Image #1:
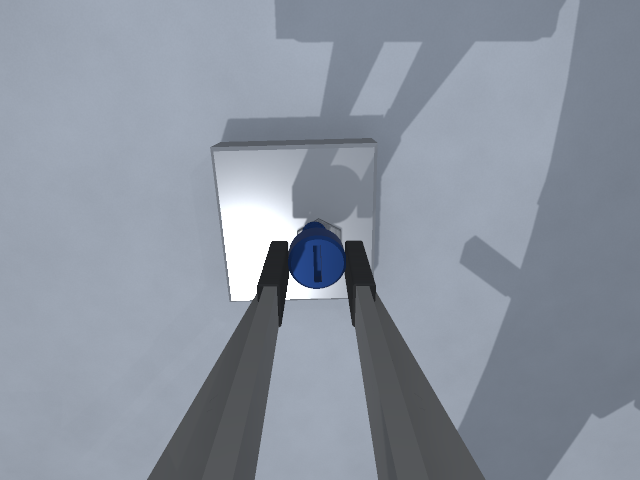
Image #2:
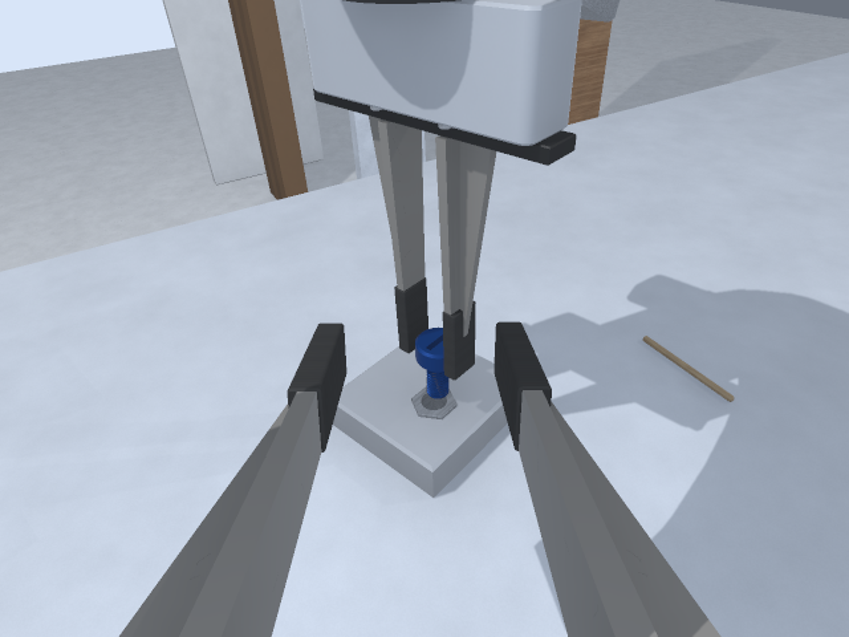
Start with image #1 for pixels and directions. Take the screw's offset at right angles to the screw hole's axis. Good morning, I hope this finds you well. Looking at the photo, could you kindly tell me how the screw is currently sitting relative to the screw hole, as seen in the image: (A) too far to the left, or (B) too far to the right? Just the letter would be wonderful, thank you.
A
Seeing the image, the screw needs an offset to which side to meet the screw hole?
The right
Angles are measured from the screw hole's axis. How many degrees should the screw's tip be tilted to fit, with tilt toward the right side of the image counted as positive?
3°
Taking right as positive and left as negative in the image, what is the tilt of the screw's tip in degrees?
-3°
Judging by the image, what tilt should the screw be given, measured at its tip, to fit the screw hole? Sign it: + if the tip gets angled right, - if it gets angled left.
3°
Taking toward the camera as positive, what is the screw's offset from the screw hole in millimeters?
5.8 mm
